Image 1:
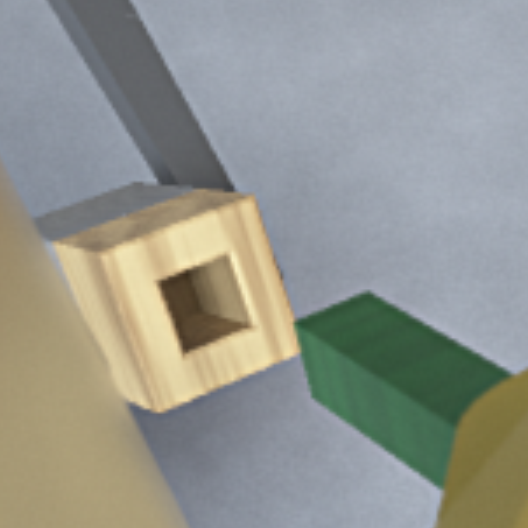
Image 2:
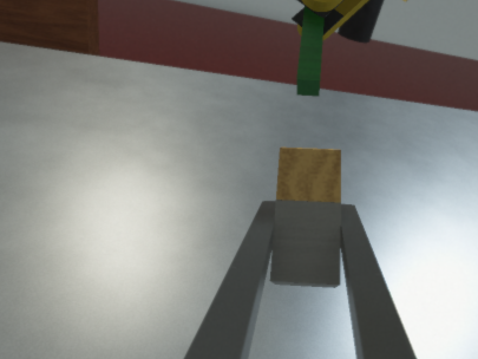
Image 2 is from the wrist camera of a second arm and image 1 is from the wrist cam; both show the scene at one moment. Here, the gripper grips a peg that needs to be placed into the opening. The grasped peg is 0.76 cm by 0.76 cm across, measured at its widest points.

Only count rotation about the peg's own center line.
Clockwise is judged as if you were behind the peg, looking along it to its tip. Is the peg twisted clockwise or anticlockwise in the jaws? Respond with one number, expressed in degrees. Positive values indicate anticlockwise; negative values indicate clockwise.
-6.0
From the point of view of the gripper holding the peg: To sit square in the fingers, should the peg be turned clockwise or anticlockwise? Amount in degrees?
6.0 deg anticlockwise
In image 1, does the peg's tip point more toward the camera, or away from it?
Away
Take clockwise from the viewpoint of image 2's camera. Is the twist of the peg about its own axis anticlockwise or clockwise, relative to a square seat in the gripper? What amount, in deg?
6.0 deg anticlockwise
